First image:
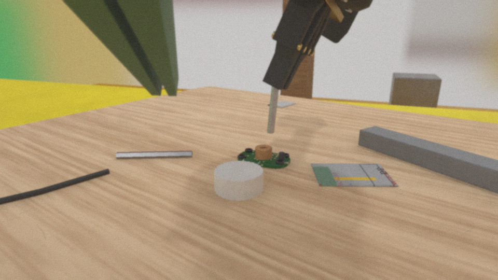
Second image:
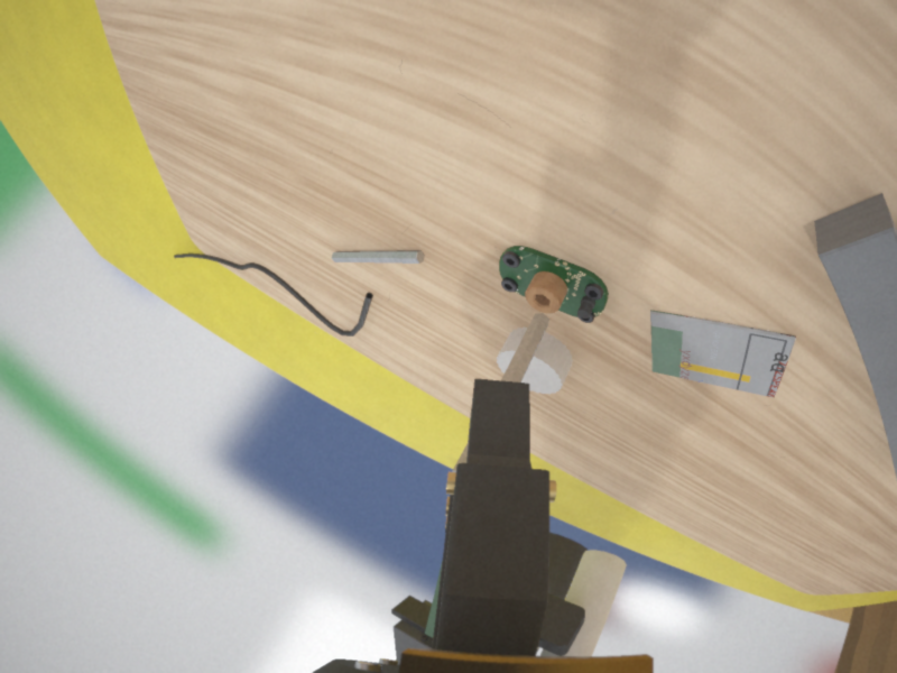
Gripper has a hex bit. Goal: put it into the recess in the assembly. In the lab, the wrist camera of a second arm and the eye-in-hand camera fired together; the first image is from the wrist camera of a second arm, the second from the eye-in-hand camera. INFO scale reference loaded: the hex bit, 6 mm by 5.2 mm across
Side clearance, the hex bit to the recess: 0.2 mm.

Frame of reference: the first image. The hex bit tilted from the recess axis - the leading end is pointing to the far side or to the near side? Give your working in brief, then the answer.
If it were straight, the hex bit would be seen about 72° from end-on
It's seen about 81° from end-on
Its rear end leans 81 - 72 = 9° to the far side, so its leading end points to the near side
Answer: near side
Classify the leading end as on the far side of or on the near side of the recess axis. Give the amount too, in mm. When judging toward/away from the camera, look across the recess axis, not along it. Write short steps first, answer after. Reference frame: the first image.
The first image: leading end at (270, 133), recess at (263, 147)
The second image: leading end at (541, 318), recess at (541, 301)
Let g be the gap along the axis, d the offset away from the first image's camera, and s the offset to the right in the first image
s ≈ 5.2 mm
In the first image it looks 11.3 mm out along the axis: 0.94 g + 0.35 d = 11.3
In the second image it looks 5.1 mm out along the axis: 0.81 g - 0.51 d - 0.28 s = 5.1
Solving: g = 10.6 mm, d = 3.9 mm
Answer: 3.9 mm to the far side
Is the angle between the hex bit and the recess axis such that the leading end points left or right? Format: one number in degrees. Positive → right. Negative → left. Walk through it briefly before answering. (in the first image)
Leading end at (270, 133)
30 mm back along its center line: (274, 95)
If it were straight, that would be at (271, 95)
The difference has a component of 3.5 px right
At about 1.3 px/mm, that's 3.5 / 1.3 = 2.7 mm
Its rear end leans asin(2.7 / 30) = 5° that way, so its leading end points left
Answer: -5
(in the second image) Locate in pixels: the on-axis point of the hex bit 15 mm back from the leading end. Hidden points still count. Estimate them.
(526, 350)
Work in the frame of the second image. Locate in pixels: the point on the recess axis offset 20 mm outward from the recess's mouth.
(519, 344)
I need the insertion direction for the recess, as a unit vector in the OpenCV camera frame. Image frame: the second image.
[0.48, -0.76, 0.44]
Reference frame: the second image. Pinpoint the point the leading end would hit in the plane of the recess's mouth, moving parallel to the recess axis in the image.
(553, 295)
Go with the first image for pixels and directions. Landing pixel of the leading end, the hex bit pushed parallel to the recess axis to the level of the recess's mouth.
(270, 145)
